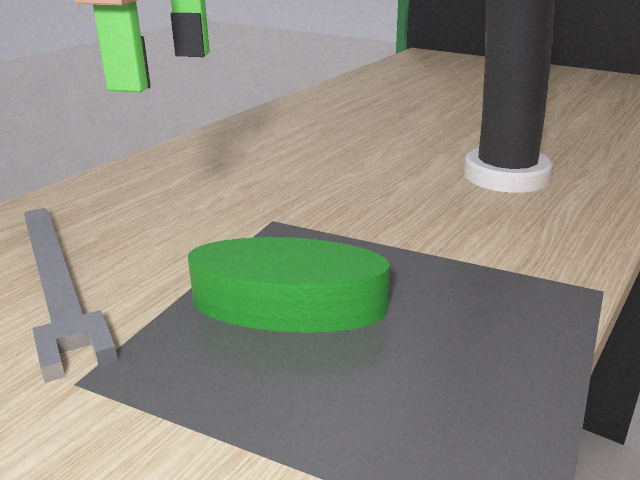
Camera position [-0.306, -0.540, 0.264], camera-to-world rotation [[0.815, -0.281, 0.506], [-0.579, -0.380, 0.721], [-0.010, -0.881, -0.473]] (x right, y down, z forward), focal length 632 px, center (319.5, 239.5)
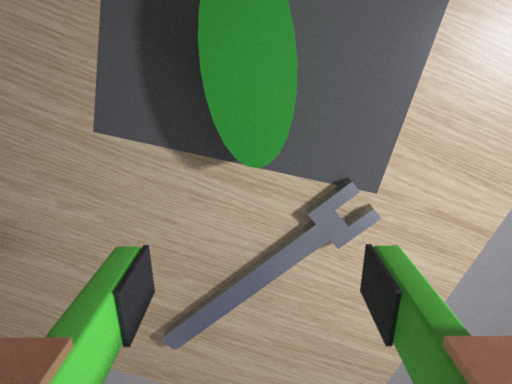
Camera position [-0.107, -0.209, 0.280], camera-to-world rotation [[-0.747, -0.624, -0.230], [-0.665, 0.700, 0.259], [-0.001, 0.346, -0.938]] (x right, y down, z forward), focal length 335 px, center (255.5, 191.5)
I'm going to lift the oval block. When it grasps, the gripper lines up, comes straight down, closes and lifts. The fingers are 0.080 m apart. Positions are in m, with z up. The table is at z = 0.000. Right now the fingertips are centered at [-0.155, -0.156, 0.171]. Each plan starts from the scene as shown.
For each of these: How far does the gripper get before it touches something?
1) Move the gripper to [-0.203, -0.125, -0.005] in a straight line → About 0.168 m
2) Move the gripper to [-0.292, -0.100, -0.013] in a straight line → About 0.205 m
